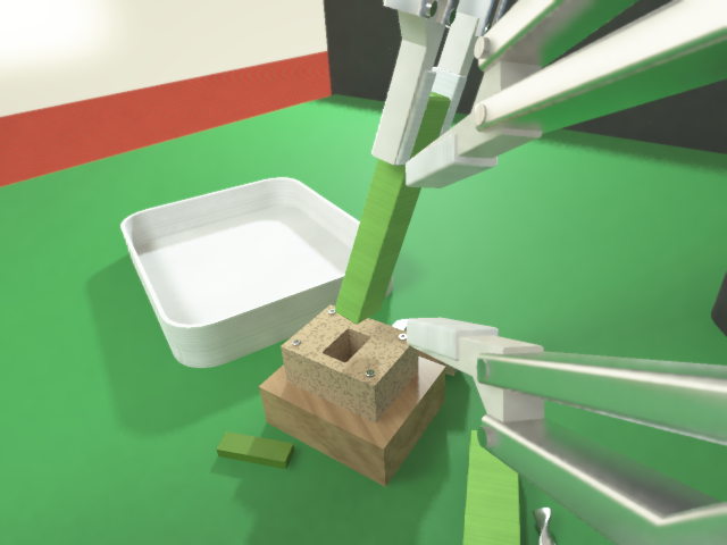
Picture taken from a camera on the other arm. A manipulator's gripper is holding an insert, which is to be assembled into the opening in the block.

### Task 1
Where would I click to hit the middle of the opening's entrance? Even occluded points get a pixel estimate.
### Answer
(347, 344)
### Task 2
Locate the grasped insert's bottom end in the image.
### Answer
(357, 311)
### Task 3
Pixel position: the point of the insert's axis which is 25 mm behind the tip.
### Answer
(371, 266)
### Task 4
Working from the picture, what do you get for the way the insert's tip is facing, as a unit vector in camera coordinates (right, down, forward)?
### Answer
[-0.26, 0.86, 0.44]
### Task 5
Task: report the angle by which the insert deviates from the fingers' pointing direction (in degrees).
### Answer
0.0
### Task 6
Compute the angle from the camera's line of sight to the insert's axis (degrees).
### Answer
59.1
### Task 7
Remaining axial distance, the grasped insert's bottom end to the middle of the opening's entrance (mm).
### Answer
14.8 mm
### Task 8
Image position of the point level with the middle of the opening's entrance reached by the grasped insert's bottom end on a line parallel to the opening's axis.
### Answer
(359, 336)
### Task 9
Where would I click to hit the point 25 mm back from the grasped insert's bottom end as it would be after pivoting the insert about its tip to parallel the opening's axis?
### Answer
(353, 266)
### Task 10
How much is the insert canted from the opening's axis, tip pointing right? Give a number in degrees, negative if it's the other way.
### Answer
-18.8
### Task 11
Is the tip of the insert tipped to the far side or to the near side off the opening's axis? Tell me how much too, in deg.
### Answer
2.6° to the near side
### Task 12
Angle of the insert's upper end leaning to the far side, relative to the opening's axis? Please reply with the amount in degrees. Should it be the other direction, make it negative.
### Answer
2.6
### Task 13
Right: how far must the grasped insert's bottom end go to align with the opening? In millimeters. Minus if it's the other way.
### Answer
-6.2
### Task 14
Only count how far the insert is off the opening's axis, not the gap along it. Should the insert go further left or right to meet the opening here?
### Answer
left
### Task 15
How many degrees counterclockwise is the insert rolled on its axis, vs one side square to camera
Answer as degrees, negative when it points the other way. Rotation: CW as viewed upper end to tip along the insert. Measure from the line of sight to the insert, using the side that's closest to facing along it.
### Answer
-24.8
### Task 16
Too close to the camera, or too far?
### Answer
Too far.
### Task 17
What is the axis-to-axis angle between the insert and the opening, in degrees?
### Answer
19.0
